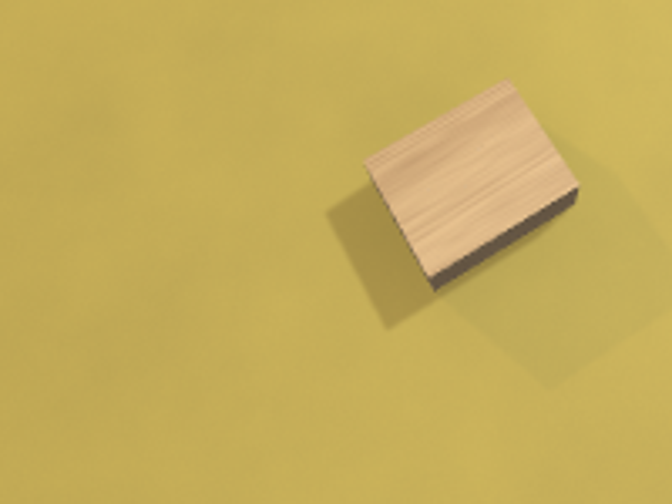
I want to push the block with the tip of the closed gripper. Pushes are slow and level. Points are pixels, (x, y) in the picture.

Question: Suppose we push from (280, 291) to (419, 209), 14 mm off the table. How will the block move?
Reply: It slides along with almost no turn.
